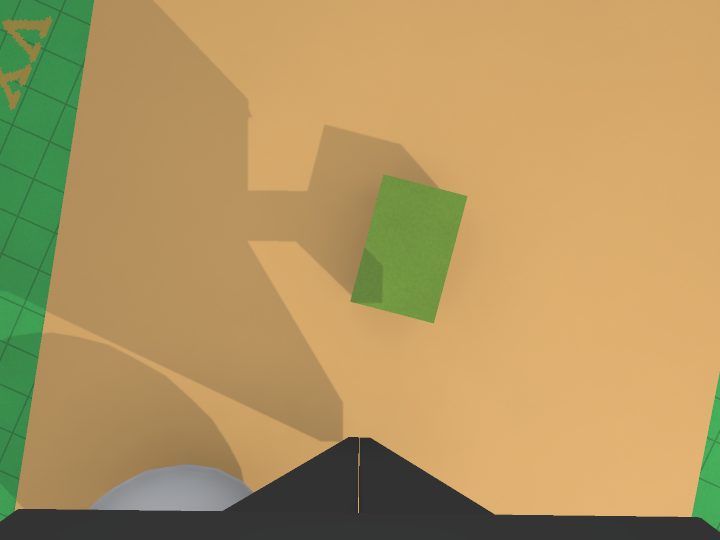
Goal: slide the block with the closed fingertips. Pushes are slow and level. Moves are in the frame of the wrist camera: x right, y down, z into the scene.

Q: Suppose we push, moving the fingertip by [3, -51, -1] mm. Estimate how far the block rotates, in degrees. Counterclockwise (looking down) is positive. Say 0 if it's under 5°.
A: -8
